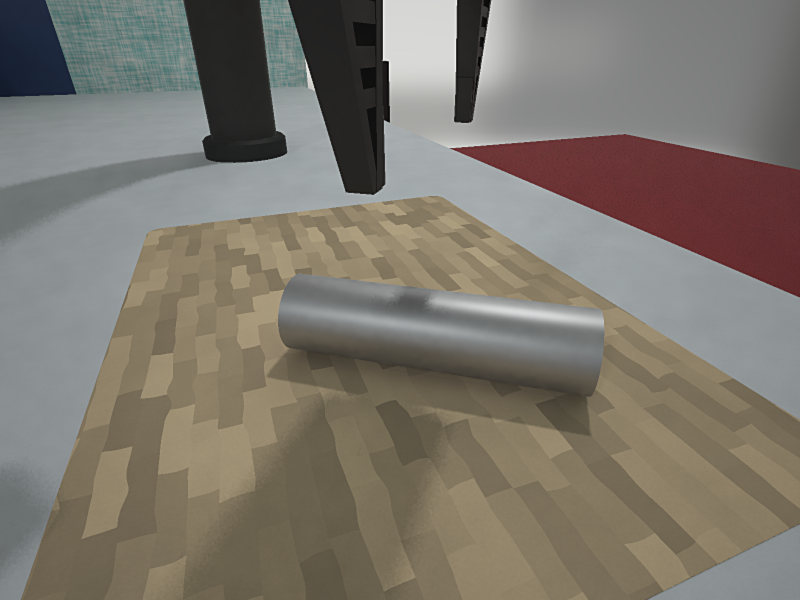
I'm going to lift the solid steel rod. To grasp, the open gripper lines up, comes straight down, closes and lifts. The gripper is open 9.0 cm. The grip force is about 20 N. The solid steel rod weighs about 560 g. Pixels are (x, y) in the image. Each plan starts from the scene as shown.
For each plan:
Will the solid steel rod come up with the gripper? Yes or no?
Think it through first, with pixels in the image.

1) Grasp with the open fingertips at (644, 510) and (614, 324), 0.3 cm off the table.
Way in: clear.
Between the pads: nothing. They close 0.8 cm to the side of it.
Answer: No

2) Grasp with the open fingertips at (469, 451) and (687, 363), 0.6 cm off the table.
Way in: clear.
The fingers overlap it by 1.8 cm from their tips.
They meet a corner or a slope.
That's too steep for friction to hold.
Answer: No

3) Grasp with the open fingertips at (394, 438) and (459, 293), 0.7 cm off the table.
Way in: clear.
The fingers overlap it by 2.2 cm from their tips.
Width at the pads: 2.8 cm
Once gripped, the pads press on it head-on.
Weight: about 560 g
Center of mass: (433, 330), 0.1 cm horizontally from the middle of where it's gripped
The pads can hold that.
Answer: Yes

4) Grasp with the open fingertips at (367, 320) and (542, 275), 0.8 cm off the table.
Way in: a finger hits the solid steel rod at (351, 281).
Answer: No

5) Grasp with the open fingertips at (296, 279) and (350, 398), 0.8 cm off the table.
Way in: clear.
The fingers overlap it by 2.2 cm from their tips.
They meet a corner or a slope.
That's too steep for friction to hold.
Answer: No

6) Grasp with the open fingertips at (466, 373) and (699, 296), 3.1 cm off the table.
Way in: clear.
Between the pads: nothing. They close 0.4 cm short of it.
Answer: No
